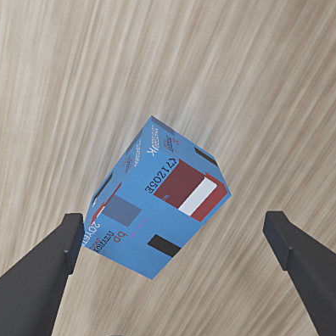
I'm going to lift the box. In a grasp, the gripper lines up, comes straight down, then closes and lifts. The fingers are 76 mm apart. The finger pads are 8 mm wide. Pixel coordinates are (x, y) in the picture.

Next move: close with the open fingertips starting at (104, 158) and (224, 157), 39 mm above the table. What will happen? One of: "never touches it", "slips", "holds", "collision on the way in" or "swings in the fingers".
slips
